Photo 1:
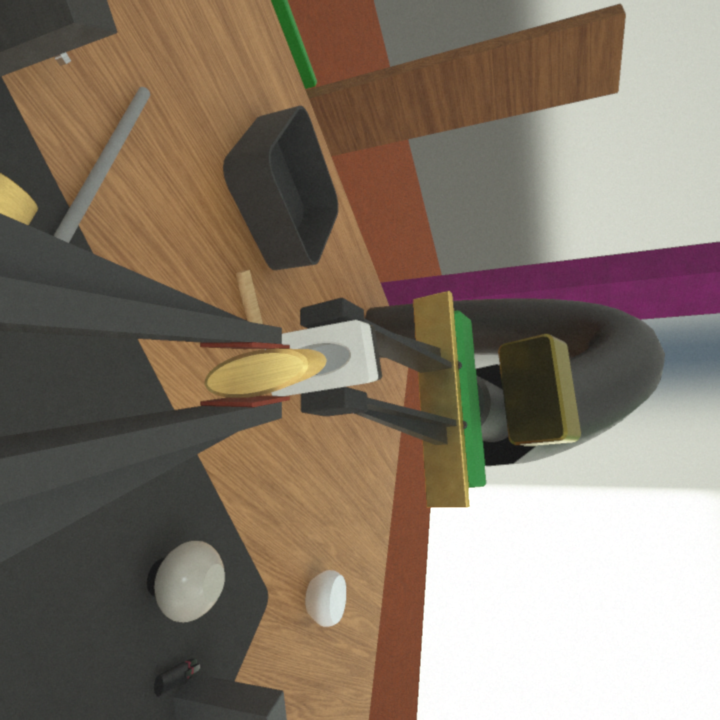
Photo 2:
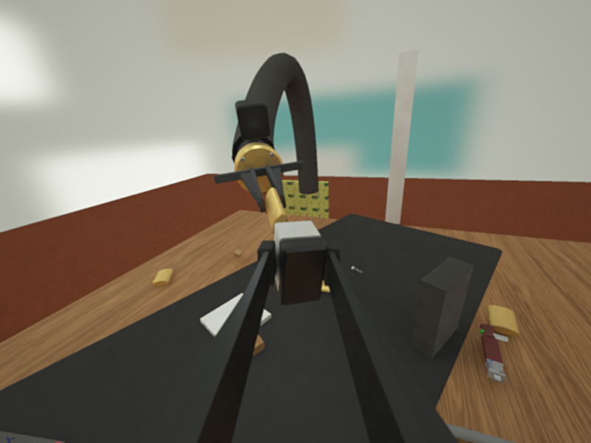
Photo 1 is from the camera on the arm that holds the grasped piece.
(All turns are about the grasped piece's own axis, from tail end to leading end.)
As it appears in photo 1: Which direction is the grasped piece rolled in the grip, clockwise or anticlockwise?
Anticlockwise
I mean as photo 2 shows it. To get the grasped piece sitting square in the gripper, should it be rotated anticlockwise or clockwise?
Anticlockwise
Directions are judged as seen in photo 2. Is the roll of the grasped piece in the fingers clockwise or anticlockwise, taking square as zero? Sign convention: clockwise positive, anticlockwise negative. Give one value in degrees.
12
